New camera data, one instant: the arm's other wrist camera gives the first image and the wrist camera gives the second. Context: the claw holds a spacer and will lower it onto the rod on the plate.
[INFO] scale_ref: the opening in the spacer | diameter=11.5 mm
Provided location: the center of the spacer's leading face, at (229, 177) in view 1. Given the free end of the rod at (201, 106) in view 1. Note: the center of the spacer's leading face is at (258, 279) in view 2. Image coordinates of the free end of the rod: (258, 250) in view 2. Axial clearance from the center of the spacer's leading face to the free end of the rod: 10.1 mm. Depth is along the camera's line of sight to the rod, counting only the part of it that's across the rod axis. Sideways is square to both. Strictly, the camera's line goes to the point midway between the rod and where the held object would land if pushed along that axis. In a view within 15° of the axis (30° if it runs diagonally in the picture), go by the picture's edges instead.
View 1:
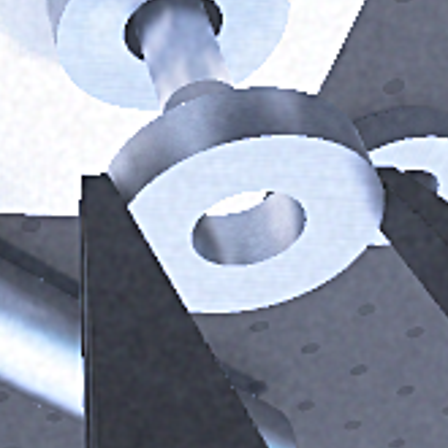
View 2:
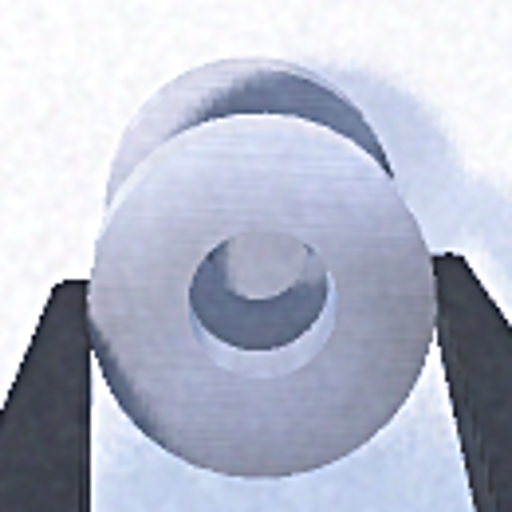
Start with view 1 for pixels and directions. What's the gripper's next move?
It's lined up and straight, so slide it straight on.
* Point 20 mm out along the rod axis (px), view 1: (253, 252)
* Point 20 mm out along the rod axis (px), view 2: (270, 318)
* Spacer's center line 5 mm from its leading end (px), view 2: (261, 297)
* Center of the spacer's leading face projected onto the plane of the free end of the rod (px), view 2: (252, 248)
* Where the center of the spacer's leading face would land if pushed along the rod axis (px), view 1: (204, 108)
